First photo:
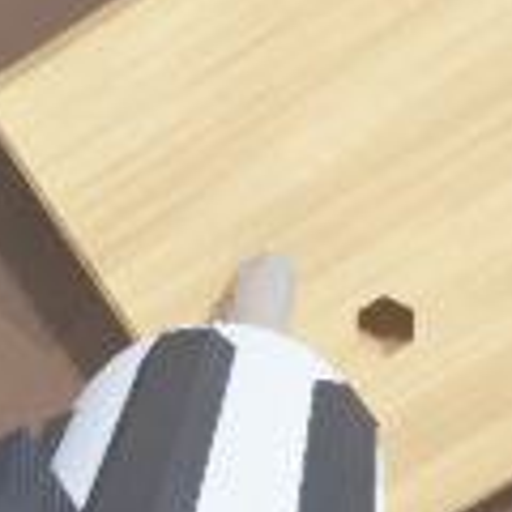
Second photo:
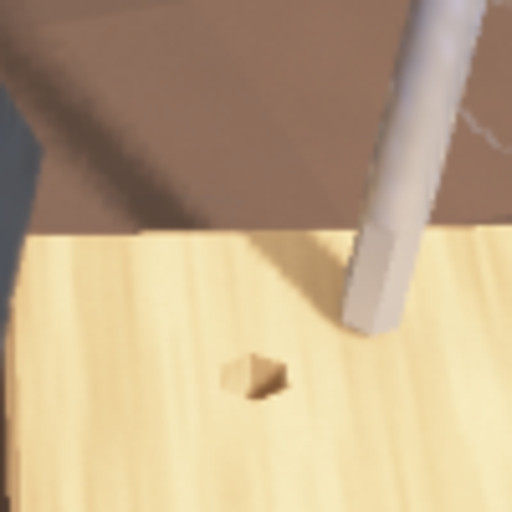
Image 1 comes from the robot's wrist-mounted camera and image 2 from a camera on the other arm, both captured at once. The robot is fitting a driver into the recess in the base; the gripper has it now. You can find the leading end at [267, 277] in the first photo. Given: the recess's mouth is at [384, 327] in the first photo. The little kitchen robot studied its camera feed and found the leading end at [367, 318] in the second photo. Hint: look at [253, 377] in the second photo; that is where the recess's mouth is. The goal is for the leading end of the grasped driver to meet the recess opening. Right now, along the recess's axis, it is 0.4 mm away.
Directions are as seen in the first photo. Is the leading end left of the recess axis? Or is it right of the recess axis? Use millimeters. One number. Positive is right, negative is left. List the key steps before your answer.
Leading end at [267, 277], recess at [384, 327]
Gap along the axis ≈ 0.4 mm
Pushed straight in, it lands at [267, 276]
Its miss has a component of 107.7 px left
Scale that way ≈ 11.95 px/mm
Offset = 107.7 / 11.95 = 9.0 mm
So: -9.0

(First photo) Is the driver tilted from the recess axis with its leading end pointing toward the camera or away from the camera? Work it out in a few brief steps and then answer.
If it were straight, the driver would be seen about 17° from end-on
It's seen about 10° from end-on
Its tail end leans 17 - 10 = 7° toward the camera, so its leading end points away from the camera
So: away

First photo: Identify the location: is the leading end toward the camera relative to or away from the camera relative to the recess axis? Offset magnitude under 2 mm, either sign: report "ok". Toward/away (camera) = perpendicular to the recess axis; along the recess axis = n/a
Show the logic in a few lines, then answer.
The first photo: leading end at [267, 277], recess at [384, 327]
The second photo: leading end at [367, 318], recess at [253, 377]
Let g be the gap along the axis, d the offset away from the first photo's camera, and s the offset to the right in the first photo
s ≈ -9.0 mm
In the first photo it looks -6.1 mm out along the axis: 0.31 g + 0.95 d + 0.05 s = -6.1
In the second photo it looks 4.7 mm out along the axis: 0.78 g + 0.18 d - 0.6 s = 4.7
Solving: g = 0.5 mm, d = -6.1 mm
So: toward
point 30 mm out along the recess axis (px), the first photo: [410, 448]
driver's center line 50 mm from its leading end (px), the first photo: [239, 398]
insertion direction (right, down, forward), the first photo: [-0.01, -0.45, 0.89]
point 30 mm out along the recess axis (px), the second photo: [264, 20]
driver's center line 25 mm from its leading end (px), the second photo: [440, 32]
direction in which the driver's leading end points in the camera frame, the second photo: [-0.19, 0.68, 0.71]
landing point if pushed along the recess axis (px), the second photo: [367, 322]

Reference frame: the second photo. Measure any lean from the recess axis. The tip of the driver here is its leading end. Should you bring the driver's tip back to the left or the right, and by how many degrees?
The right, 9°
